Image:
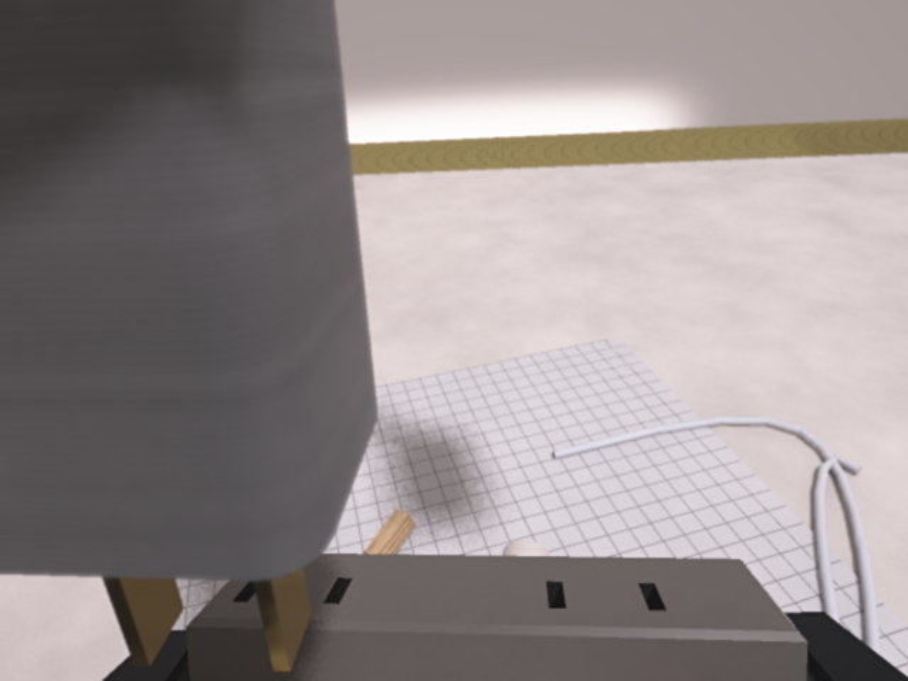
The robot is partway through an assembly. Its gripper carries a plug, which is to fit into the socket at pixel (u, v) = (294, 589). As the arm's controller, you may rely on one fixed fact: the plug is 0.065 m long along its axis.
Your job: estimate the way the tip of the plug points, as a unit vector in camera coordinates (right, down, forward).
[0.04, 0.91, 0.41]

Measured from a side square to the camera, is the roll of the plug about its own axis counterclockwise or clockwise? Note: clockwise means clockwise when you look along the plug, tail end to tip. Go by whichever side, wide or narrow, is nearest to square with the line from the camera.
Clockwise

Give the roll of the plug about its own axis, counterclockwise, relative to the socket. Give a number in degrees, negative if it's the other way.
0

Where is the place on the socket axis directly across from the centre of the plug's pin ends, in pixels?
(290, 519)

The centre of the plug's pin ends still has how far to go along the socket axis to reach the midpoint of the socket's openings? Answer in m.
0.010 m

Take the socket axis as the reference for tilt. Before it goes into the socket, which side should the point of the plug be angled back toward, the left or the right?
It should be angled back toward the left.

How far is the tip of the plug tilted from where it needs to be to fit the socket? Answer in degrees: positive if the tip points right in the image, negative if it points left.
+6°

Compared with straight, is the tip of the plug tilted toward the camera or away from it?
The tip is tilted 17° away from the camera.

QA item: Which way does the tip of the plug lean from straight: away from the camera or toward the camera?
The tip leans 17° away from the camera.

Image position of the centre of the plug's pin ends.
(227, 640)

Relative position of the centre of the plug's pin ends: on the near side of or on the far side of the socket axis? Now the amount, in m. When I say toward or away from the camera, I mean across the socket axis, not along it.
Near side, 0.027 m

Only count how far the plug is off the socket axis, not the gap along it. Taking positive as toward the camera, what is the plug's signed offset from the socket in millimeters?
+27 mm

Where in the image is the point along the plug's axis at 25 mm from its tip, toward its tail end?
(163, 405)

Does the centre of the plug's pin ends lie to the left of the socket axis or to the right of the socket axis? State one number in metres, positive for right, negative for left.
-0.007

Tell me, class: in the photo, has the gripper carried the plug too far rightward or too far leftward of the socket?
It has carried it too far leftward.
